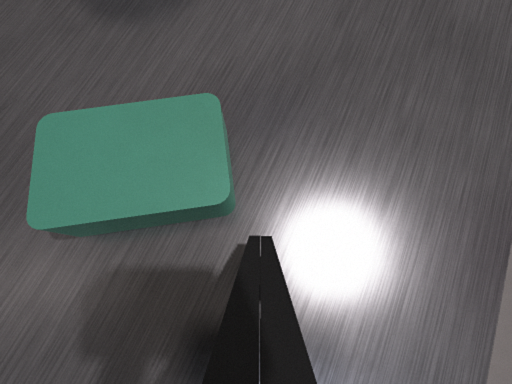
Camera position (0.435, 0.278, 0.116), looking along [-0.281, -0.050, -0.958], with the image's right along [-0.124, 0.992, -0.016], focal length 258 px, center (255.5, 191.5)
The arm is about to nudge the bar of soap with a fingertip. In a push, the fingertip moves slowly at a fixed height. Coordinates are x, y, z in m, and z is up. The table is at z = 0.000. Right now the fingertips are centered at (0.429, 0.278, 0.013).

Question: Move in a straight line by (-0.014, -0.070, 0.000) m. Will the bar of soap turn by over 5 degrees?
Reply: Yes

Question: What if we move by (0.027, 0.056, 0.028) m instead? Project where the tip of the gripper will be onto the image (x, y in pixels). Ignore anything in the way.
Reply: (473, 383)

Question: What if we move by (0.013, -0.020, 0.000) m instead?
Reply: (204, 278)
